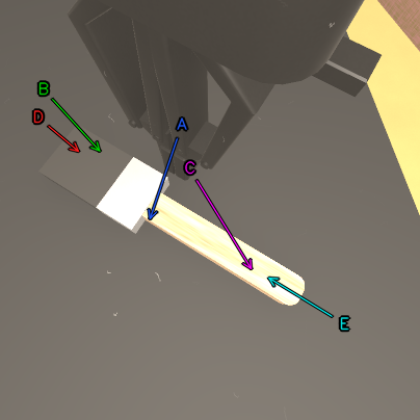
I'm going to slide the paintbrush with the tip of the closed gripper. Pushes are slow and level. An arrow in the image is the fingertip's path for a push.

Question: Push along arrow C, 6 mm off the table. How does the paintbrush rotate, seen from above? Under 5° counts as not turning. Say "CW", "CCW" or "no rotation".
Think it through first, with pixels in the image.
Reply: The push goes from (196, 180) to (251, 268).
In the image, it goes mostly down.
The center of mass is at (153, 207).
The push's line passes right of the center of mass.
Pushing down, right of the center of mass, turns it clockwise.
Answer: CW
